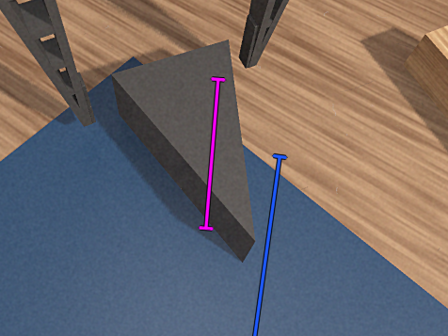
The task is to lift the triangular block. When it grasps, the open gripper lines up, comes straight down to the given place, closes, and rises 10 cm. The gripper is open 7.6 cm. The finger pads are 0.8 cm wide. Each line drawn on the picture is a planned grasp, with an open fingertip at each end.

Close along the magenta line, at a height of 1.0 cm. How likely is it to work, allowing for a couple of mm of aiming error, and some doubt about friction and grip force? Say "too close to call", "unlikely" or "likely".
unlikely
